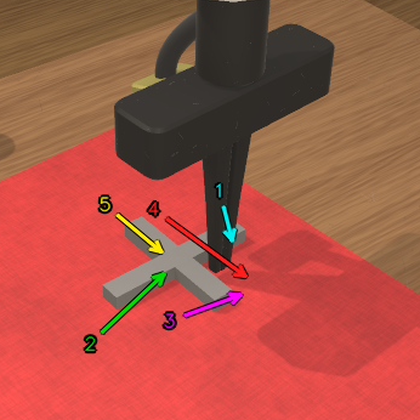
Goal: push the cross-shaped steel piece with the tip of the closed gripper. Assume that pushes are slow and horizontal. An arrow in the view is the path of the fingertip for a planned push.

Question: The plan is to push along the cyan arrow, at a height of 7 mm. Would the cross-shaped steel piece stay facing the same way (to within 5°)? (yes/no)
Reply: no
